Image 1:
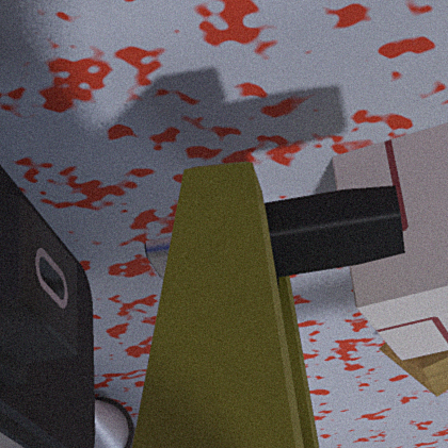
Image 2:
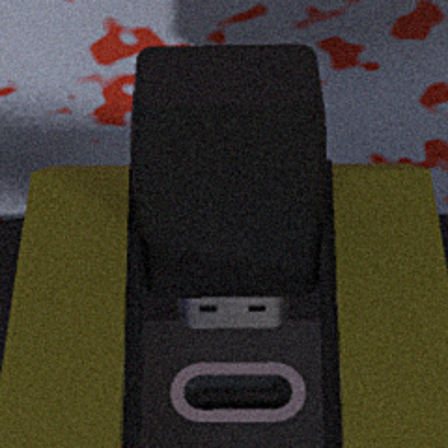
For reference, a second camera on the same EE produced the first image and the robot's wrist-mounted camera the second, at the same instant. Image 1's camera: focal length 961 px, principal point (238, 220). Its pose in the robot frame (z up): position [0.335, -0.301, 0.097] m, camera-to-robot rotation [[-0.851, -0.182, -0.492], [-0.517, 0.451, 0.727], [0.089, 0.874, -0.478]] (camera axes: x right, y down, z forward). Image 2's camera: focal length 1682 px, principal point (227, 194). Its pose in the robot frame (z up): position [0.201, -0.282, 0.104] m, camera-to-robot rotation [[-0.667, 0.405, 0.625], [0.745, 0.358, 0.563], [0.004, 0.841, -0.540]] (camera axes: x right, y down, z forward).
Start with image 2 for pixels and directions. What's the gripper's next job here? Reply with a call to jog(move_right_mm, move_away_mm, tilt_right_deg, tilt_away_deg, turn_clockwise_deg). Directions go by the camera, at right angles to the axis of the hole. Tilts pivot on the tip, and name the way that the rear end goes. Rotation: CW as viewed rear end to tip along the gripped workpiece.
jog(0.3, 0.0, 0, 1, 0)
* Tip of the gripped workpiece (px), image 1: (153, 260)
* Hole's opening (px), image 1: (51, 278)
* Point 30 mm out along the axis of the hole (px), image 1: (283, 239)
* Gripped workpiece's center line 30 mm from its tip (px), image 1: (392, 221)
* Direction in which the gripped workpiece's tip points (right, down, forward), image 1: [-0.98, 0.16, 0.14]
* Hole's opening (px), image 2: (238, 392)
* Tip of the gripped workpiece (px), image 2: (233, 314)
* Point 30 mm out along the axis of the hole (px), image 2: (235, 197)
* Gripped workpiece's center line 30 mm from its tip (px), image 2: (226, 83)
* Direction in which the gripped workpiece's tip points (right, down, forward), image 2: [0.02, 0.53, 0.85]
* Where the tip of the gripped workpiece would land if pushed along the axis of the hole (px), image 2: (234, 392)
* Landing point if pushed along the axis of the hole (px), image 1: (51, 278)

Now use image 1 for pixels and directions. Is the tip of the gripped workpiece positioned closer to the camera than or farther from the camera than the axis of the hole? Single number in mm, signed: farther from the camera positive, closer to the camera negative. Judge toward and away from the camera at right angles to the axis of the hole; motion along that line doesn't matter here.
0
